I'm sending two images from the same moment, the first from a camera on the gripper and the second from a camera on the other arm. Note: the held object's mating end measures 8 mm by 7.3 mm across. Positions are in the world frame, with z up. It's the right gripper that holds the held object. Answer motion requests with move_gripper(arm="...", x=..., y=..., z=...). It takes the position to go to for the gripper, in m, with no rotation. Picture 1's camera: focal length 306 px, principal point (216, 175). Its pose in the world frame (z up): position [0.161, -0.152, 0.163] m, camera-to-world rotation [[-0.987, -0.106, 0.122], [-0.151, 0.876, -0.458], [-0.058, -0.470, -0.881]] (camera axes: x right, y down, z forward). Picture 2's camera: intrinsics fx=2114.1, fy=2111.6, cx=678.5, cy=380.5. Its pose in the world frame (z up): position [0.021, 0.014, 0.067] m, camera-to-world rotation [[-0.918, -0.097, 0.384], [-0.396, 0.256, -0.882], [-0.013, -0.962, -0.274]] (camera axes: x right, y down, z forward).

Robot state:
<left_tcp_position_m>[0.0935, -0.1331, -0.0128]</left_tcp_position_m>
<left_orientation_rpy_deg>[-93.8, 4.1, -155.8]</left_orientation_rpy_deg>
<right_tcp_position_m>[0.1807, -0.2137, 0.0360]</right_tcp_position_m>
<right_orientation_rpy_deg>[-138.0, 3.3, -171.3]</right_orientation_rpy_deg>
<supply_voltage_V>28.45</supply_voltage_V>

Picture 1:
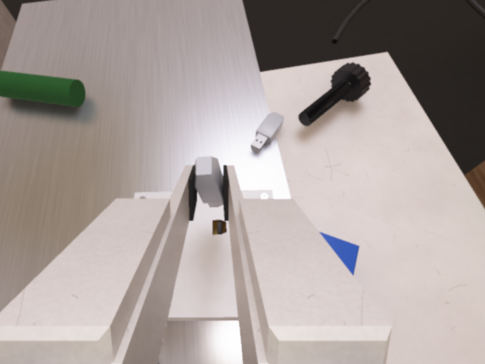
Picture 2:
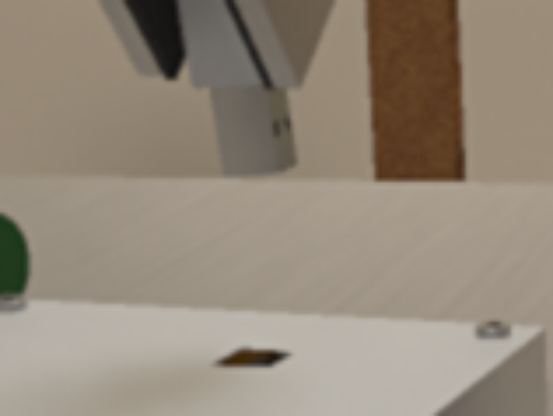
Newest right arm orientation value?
[-138.0, 3.3, -171.3]
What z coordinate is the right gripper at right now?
0.0360
